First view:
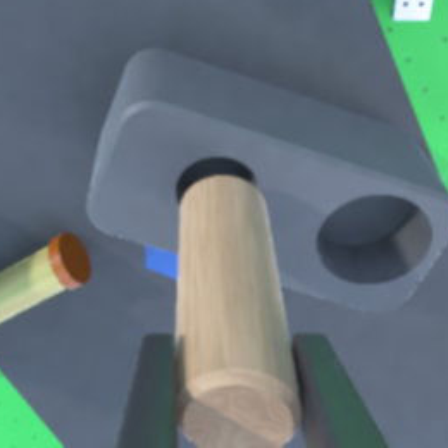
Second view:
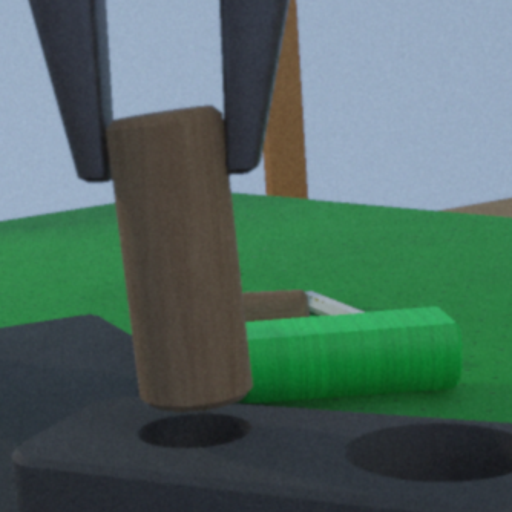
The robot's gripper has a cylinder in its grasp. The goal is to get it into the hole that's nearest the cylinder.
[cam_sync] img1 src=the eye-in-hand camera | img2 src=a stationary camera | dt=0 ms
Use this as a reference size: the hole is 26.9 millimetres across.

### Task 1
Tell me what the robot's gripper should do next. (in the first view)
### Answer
Tilt the cylinder's tail end 2° right, pivoting on its leading end. Shift the cylinder 1 mm left. Then push it straight in.
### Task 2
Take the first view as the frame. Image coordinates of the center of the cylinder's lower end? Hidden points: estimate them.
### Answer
(222, 207)
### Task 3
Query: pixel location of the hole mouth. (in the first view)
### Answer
(217, 191)
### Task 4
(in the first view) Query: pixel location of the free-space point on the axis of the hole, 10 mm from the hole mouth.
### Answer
(219, 212)
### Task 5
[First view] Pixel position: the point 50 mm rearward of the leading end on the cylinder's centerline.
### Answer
(232, 349)
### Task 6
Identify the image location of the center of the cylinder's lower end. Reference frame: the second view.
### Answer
(196, 398)
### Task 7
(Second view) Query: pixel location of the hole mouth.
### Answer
(194, 430)
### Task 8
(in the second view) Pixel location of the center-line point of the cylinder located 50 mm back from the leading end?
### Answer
(171, 188)
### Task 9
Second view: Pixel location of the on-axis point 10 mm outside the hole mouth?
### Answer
(190, 389)
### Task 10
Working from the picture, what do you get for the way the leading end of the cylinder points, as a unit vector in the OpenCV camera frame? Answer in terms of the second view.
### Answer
[0.15, 0.97, 0.19]
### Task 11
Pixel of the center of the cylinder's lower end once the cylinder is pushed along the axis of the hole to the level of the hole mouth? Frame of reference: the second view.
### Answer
(199, 429)
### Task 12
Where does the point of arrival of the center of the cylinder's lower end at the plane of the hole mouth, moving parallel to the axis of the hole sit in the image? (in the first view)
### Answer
(220, 191)
